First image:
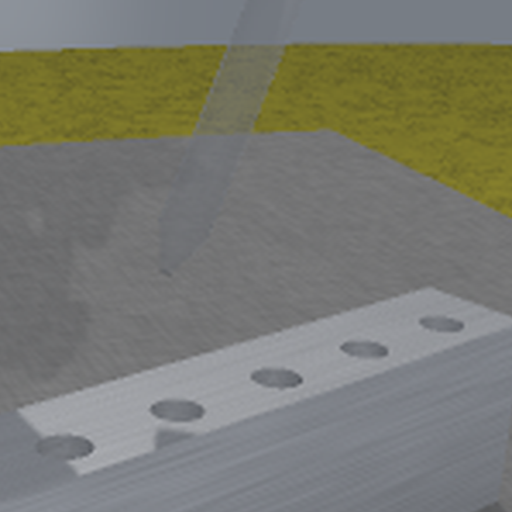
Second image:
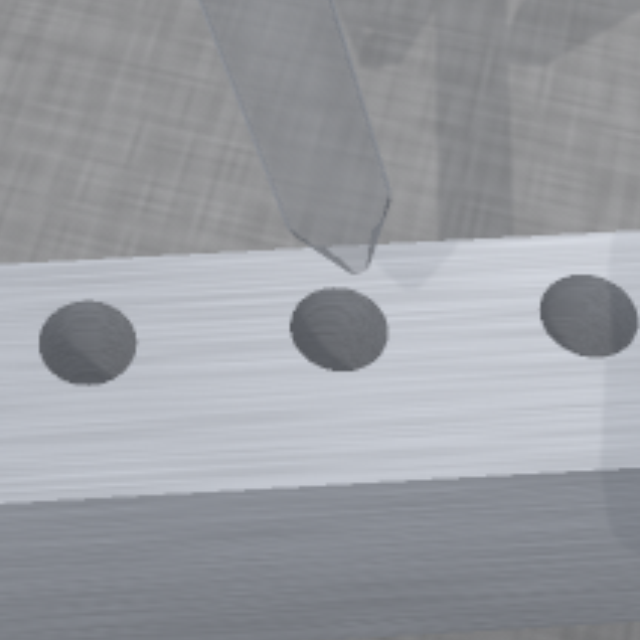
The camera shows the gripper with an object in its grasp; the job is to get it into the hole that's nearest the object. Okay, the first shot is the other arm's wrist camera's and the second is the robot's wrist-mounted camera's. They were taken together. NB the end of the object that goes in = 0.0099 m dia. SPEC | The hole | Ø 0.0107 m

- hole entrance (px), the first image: [177, 410]
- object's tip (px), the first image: [165, 272]
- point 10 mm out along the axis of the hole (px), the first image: [180, 362]
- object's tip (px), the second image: [357, 263]
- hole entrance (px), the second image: [339, 328]
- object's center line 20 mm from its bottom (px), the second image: [307, 118]
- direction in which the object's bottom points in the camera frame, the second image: [0.33, 0.58, 0.75]
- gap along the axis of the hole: 25.2 mm
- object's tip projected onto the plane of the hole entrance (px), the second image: [326, 392]
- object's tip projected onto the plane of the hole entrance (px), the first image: [160, 394]
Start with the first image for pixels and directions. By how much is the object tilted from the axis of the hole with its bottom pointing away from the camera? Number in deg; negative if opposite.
-7
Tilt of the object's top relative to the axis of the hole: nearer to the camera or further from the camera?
further
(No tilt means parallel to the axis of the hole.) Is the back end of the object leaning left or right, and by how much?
Right, 19°
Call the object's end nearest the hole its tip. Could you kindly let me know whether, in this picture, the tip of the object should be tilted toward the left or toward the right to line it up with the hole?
The tip should be tilted toward the right.
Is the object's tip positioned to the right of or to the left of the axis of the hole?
left
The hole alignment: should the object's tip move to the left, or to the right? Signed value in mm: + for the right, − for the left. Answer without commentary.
+3.5
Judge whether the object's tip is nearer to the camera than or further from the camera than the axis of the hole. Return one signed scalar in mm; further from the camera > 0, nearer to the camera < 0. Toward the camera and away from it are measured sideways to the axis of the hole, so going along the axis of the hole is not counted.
+7.3
